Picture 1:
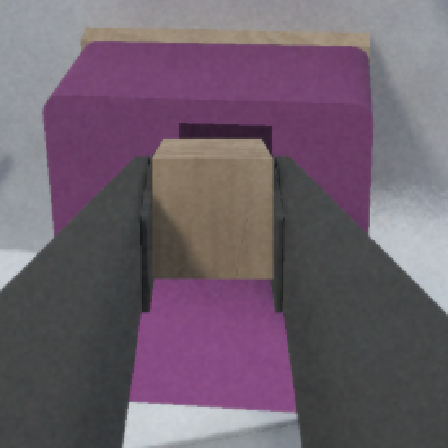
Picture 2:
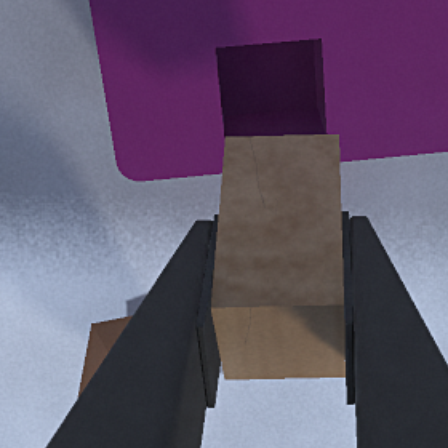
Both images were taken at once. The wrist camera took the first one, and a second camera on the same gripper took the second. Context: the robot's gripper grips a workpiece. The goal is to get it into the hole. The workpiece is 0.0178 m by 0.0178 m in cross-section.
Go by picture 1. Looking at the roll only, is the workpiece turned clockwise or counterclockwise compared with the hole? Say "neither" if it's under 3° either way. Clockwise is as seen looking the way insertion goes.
neither
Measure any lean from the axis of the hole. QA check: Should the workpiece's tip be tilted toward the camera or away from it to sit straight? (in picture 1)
The tip should be tilted 22° toward the camera.
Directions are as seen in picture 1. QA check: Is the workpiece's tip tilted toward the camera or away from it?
The tip is tilted 22° away from the camera.
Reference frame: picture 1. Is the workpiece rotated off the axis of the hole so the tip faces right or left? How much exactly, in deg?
Left, 2°
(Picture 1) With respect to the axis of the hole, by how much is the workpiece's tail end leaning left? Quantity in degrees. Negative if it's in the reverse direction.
-2
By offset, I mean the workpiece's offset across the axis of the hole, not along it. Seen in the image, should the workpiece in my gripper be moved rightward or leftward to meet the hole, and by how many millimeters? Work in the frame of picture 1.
Rightward, 1.5 mm
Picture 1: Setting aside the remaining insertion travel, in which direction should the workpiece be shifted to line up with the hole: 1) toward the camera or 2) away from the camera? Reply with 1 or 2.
2
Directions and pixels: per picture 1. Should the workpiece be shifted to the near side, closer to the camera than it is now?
No
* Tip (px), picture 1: (212, 188)
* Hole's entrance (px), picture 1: (225, 166)
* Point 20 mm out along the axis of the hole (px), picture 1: (214, 215)
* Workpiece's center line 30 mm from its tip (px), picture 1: (212, 215)
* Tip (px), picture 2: (285, 175)
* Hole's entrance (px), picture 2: (272, 93)
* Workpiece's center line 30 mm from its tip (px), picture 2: (281, 326)
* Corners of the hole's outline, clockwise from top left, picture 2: (214, 47), (321, 38), (327, 137), (225, 147)
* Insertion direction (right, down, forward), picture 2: [-0.12, -0.46, 0.88]
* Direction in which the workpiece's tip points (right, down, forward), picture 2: [-0.01, -0.75, 0.66]
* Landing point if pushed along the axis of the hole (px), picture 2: (275, 127)
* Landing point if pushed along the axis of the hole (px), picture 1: (225, 137)
